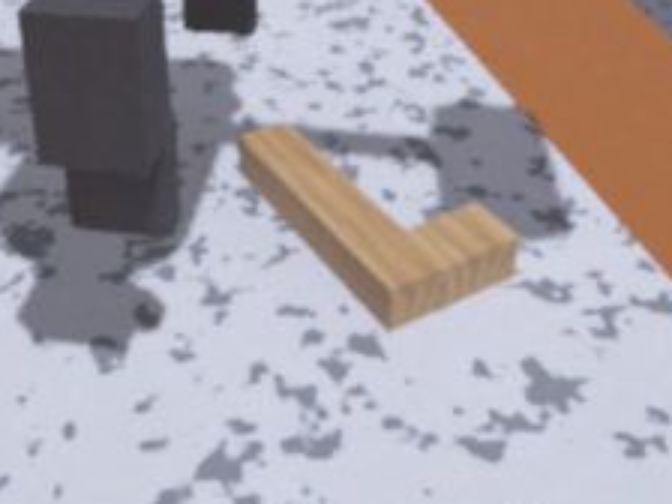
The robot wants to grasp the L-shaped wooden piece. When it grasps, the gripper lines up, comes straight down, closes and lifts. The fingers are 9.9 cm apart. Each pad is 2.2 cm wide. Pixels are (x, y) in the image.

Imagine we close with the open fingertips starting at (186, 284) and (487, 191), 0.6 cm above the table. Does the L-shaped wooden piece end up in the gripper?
Yes
